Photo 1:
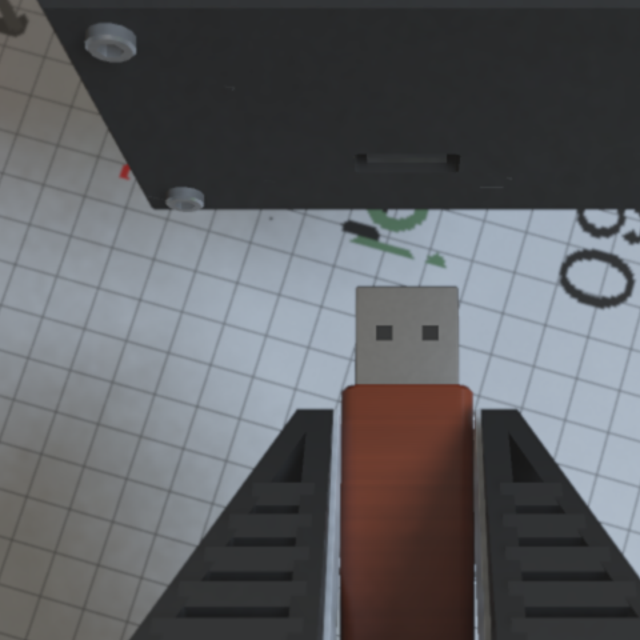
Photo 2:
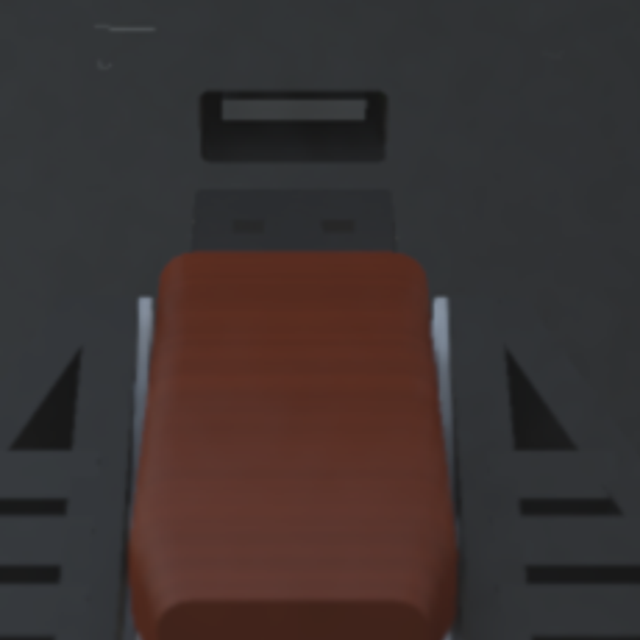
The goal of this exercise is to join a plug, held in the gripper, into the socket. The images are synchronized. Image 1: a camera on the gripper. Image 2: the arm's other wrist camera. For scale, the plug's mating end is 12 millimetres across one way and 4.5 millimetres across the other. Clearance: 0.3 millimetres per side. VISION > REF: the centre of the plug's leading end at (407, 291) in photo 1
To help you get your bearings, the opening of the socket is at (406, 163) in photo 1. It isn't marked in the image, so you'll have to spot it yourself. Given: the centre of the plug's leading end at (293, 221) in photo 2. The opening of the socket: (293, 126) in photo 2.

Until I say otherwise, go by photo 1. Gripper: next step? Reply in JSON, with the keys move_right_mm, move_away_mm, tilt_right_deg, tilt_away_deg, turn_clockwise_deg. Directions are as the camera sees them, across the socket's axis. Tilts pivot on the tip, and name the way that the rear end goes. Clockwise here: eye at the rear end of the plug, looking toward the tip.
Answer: {"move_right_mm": 0.0, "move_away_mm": 0.0, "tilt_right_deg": 0, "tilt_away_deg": 0, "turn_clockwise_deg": 0}
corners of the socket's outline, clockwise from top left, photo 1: (353, 154), (460, 154), (458, 172), (355, 172)
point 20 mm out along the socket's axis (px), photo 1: (406, 325)
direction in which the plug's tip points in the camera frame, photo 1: [0.00, -0.99, 0.15]
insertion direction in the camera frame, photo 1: [0.00, -0.99, 0.15]
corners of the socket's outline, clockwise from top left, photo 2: (198, 90), (388, 90), (387, 162), (200, 162)
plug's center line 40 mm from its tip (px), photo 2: (293, 563)
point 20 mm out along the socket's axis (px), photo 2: (293, 250)
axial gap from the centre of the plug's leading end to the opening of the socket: 15.9 mm
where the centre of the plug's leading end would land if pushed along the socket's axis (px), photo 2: (293, 126)
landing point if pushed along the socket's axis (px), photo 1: (407, 163)
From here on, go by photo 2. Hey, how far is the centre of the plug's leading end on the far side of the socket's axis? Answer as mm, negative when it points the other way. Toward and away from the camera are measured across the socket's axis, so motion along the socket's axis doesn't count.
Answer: 0.0
